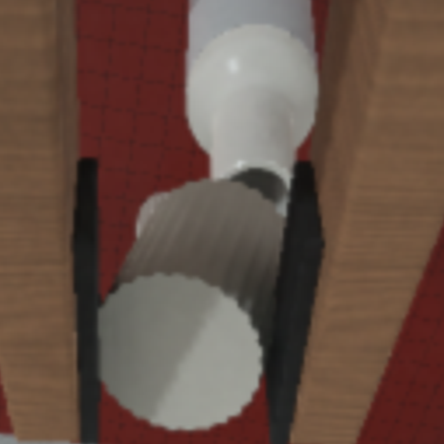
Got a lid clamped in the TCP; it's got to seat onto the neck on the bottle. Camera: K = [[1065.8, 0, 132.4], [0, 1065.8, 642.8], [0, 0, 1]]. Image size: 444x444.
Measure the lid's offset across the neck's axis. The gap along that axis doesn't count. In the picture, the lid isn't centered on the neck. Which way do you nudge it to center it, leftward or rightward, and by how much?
Rightward, 5 mm
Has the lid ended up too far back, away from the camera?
No
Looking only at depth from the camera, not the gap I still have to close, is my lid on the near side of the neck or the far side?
It's on the near side.
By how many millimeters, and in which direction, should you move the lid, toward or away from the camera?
7 mm away from the camera
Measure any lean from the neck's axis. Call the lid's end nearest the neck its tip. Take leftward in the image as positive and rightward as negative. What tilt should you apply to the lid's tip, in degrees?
11°
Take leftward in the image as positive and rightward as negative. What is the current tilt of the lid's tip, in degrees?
-11°
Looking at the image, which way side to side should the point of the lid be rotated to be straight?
Left
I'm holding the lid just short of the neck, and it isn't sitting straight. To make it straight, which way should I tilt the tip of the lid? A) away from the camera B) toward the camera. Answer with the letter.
B
